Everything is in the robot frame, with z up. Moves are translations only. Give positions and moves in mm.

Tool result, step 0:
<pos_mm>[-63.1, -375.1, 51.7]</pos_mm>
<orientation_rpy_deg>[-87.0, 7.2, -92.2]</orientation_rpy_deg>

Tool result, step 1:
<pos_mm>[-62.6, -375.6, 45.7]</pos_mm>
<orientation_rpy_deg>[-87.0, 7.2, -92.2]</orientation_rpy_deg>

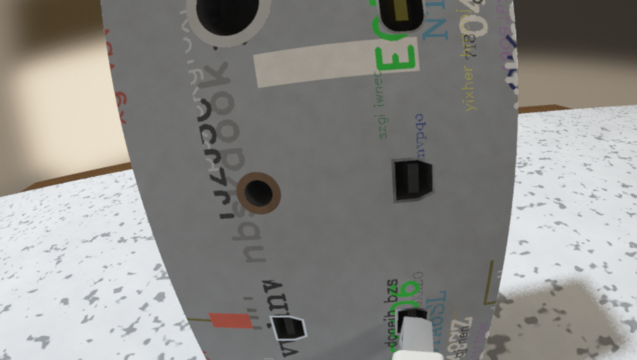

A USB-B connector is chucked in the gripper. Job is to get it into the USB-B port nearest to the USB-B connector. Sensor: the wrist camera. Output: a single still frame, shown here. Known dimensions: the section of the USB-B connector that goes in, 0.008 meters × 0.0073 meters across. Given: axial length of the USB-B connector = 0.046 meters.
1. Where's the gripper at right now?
[-62.6, -375.6, 45.7]
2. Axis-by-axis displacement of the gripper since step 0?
[0.5, -0.5, -6.0]
